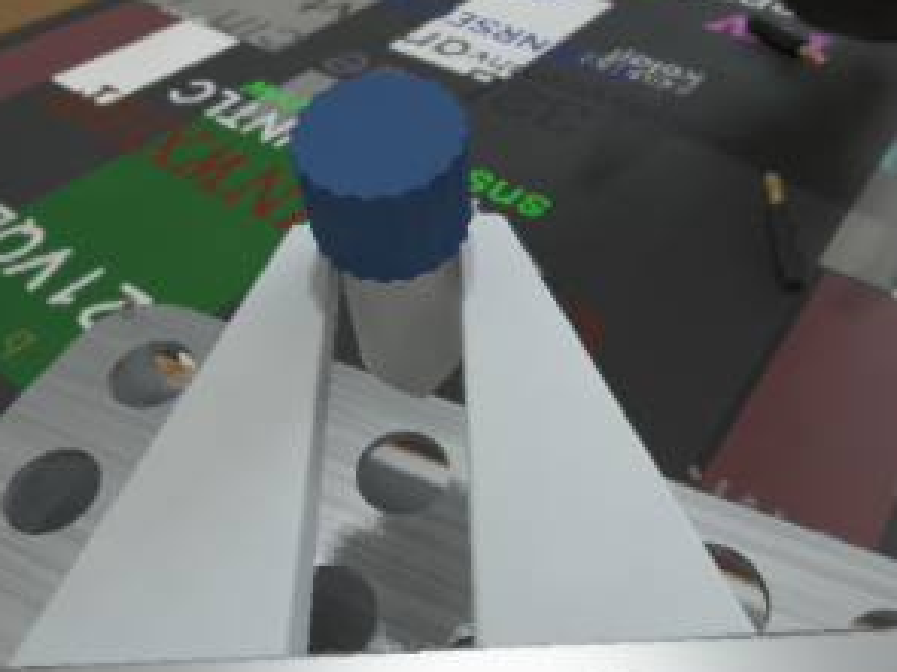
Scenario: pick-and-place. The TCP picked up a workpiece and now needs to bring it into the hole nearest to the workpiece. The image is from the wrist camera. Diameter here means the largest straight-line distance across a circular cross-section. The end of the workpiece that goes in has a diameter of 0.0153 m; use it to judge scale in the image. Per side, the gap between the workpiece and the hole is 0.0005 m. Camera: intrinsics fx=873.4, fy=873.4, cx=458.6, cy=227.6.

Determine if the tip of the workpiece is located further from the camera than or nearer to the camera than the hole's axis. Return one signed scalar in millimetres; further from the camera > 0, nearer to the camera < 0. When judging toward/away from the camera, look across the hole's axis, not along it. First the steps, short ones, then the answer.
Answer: Tip at (421, 388), hole at (402, 471)
Gap along the axis ≈ 21.4 mm
Pushed straight in, it lands at (427, 463)
Its miss has a component of 4.6 px further from the camera
Scale that way ≈ 5.16 px/mm
Offset = 4.6 / 5.16 = 0.9 mm
=> 0.9
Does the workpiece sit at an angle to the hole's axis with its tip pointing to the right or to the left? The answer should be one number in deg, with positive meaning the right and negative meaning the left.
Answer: 2
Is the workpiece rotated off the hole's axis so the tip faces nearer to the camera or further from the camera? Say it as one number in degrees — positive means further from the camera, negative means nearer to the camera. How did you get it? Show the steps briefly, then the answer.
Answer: If it were straight, the workpiece would be seen about 36° from end-on
It's seen about 29° from end-on
Its tail end leans 36 - 29 = 7° nearer to the camera, so its tip points further from the camera
=> 7
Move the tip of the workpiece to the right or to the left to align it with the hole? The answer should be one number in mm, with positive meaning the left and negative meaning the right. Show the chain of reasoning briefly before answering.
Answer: Tip at (421, 388), hole at (402, 471)
Gap along the axis ≈ 21.4 mm
Pushed straight in, it lands at (427, 463)
Its miss has a component of 25.7 px to the right
Scale that way ≈ 5.87 px/mm
Offset = 25.7 / 5.87 = 4.4 mm
=> 4.4
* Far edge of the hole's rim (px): (398, 431)
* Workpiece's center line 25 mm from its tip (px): (405, 295)
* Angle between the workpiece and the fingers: 83 degrees
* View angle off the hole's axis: 31 degrees
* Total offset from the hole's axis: 4.5 mm
